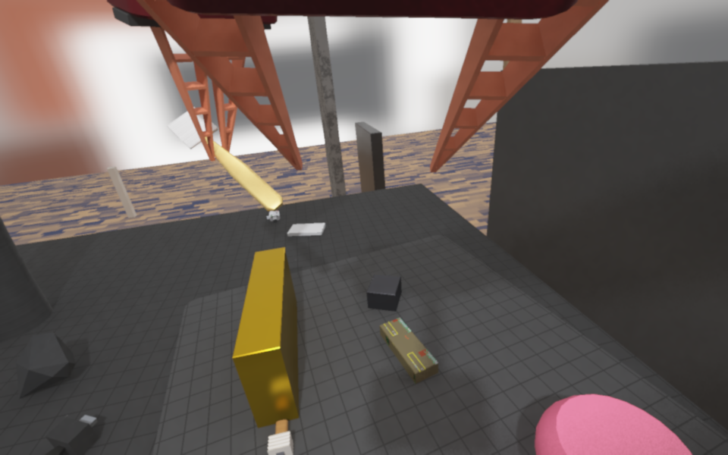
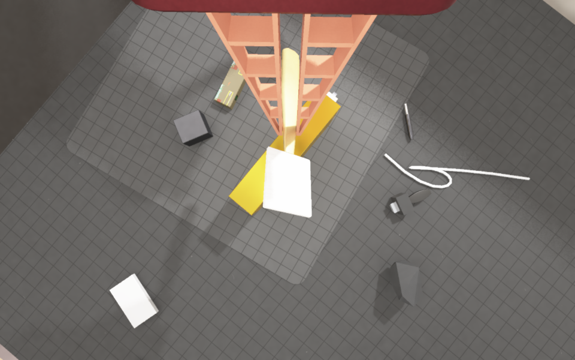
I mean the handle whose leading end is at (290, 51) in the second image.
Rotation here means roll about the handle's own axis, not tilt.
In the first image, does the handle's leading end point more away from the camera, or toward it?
toward
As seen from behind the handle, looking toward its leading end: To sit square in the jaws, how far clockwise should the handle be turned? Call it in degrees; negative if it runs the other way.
-28.6
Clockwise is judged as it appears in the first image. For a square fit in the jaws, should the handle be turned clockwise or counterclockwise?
clockwise
